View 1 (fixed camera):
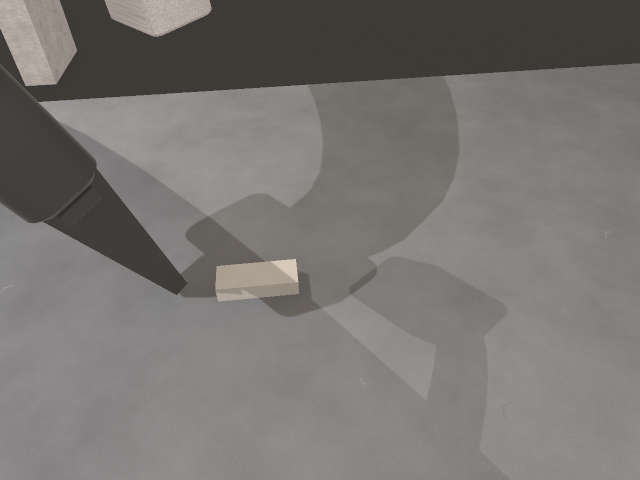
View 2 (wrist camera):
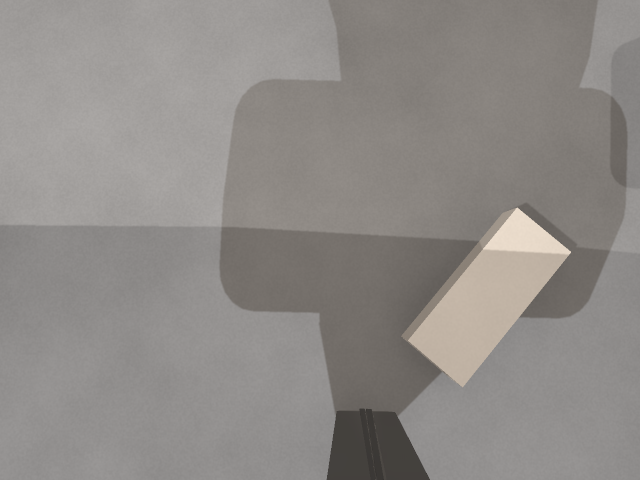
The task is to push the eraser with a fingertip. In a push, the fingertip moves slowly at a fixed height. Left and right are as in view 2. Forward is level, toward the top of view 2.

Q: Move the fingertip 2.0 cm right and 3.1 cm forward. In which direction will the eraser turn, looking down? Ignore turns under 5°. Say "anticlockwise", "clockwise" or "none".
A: clockwise

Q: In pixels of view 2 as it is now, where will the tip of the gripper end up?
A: [432, 313]
